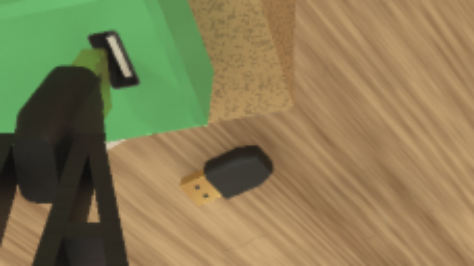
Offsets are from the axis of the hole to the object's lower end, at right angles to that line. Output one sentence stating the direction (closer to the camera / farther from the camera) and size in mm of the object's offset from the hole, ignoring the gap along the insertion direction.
The object is 1.6 mm farther from the camera.

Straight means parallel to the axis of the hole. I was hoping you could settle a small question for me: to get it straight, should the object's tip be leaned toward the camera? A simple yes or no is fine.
Yes

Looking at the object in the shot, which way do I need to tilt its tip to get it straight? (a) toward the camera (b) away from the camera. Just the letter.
a

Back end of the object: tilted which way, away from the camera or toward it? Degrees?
Toward the camera, 12°

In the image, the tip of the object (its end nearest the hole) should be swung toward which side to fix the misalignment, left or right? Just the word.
left

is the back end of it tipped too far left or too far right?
left

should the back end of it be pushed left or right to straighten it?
right

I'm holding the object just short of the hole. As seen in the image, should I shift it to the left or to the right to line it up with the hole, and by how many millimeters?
To the right, 2.1 mm

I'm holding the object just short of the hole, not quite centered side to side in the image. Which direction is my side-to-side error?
Leftward.

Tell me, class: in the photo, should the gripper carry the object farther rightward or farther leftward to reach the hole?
It should carry it farther rightward.

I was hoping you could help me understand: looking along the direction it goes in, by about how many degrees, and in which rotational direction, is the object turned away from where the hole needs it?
13° clockwise

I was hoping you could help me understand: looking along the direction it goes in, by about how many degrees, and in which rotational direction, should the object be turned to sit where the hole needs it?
13° counterclockwise

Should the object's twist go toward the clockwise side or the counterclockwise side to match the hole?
counterclockwise
